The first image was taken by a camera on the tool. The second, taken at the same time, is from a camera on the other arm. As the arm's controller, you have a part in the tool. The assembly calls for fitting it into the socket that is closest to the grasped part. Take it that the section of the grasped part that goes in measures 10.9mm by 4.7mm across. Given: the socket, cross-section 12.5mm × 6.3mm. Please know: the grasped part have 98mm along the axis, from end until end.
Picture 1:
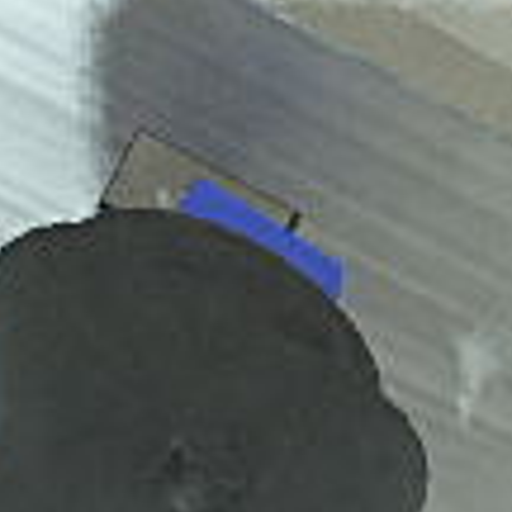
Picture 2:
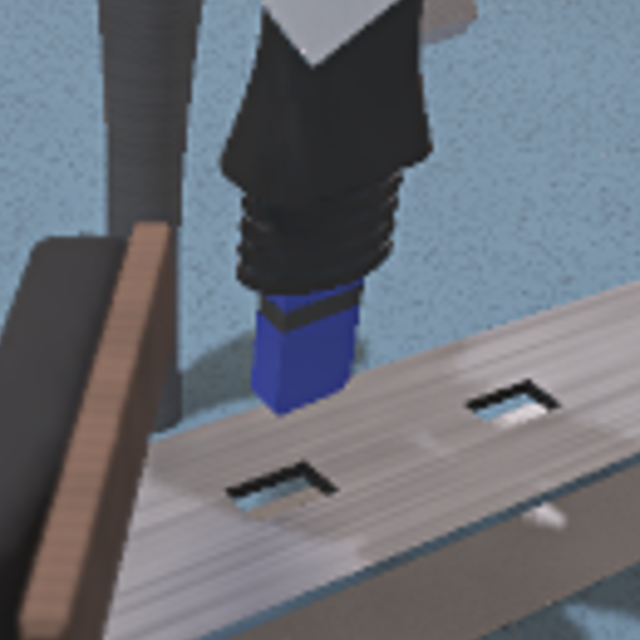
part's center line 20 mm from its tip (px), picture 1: [217, 340]
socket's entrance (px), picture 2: [282, 490]
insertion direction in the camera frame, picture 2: [-0.19, 0.80, 0.57]
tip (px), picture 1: [253, 244]
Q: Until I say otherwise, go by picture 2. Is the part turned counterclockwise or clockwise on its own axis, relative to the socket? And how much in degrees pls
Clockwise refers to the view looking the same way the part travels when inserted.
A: 3° clockwise
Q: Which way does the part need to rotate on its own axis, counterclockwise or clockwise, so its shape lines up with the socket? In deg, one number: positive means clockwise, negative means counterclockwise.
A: -3
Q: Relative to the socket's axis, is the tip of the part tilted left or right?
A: right
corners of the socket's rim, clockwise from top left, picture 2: [224, 490], [304, 461], [338, 490], [258, 521]
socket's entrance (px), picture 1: [199, 212]
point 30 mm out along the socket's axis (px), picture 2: [330, 272]
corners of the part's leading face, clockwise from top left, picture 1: [209, 182], [328, 256], [296, 305], [177, 231]
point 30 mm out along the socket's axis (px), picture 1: [192, 376]
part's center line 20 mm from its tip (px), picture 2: [315, 252]
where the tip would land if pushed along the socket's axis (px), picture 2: [282, 471]
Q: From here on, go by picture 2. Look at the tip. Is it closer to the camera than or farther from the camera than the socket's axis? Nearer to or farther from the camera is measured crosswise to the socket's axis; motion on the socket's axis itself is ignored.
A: farther
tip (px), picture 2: [299, 395]
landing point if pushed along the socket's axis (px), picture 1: [250, 193]
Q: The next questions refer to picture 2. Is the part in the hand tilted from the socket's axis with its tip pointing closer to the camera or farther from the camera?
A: farther
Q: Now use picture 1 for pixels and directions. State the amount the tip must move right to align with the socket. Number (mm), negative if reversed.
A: -3.6
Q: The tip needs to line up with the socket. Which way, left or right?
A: left
